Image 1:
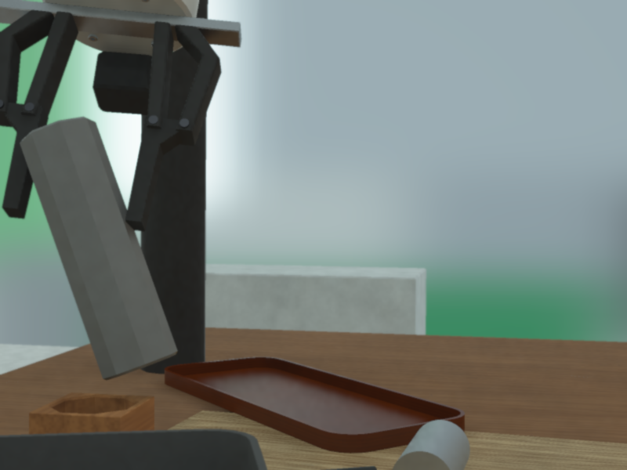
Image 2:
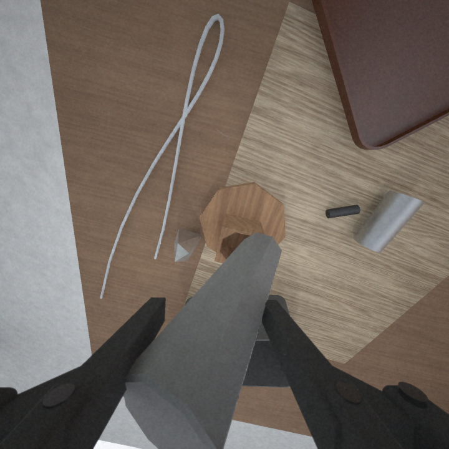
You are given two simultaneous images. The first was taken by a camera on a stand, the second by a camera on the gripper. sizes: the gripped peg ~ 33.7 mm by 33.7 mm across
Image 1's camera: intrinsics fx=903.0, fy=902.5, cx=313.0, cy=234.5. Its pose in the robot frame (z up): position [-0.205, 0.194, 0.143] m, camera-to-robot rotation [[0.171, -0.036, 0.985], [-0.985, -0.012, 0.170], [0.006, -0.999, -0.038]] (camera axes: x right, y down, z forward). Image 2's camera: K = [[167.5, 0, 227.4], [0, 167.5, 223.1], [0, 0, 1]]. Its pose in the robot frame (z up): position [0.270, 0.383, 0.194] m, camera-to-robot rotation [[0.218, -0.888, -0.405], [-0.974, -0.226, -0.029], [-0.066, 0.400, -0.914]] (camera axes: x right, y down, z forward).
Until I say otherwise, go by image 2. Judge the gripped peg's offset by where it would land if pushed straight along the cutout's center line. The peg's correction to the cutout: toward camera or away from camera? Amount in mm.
Away from camera, 6.4 mm.

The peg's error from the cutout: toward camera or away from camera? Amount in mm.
Toward camera, 6.4 mm.

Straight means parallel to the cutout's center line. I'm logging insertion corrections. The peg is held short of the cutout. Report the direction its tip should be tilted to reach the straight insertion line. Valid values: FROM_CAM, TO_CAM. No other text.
TO_CAM

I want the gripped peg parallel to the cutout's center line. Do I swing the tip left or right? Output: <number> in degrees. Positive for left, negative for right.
19

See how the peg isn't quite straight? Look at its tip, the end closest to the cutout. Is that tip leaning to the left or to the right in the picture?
Right
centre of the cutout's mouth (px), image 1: (94, 403)
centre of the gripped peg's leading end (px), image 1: (141, 367)
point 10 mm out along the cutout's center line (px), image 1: (94, 382)
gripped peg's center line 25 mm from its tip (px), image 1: (123, 316)
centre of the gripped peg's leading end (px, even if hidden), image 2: (261, 251)
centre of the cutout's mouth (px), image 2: (238, 249)
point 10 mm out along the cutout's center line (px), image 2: (238, 255)
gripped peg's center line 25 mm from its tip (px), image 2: (253, 264)
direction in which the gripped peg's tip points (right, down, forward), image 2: [0.41, -0.28, 0.87]
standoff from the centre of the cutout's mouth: 15.1 mm
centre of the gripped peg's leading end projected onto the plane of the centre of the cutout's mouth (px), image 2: (259, 242)
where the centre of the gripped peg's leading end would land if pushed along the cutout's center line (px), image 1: (141, 399)
